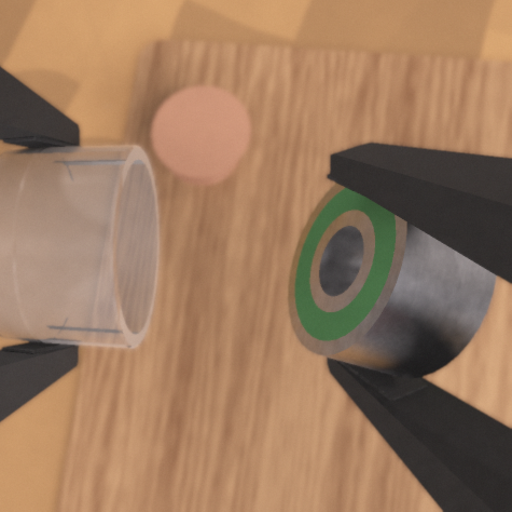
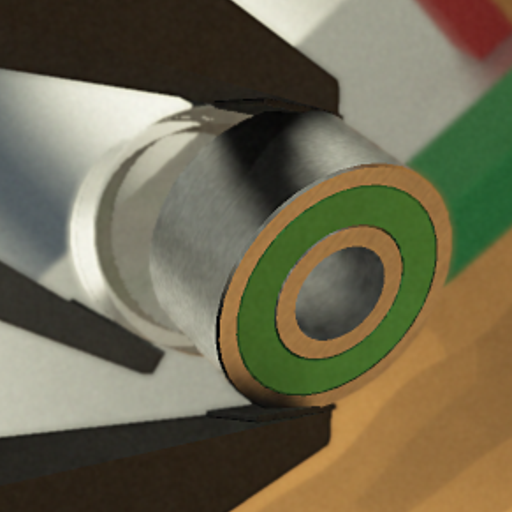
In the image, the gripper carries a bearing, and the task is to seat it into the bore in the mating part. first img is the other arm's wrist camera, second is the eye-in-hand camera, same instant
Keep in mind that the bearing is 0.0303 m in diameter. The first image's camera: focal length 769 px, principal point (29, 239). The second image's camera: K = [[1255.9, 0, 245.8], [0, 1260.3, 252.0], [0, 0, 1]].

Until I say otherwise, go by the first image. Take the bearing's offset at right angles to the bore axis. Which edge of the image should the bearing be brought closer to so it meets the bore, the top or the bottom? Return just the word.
top
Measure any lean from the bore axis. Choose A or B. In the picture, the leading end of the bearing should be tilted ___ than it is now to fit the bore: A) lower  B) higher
A
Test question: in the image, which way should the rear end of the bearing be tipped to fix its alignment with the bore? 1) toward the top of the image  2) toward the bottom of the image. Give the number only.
1
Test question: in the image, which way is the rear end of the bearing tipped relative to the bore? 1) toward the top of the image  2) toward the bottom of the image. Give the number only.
2
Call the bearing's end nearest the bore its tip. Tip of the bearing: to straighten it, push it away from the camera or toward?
Away
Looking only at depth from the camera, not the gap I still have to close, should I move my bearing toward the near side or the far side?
Toward the far side.
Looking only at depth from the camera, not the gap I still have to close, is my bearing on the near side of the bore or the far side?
It's on the near side.
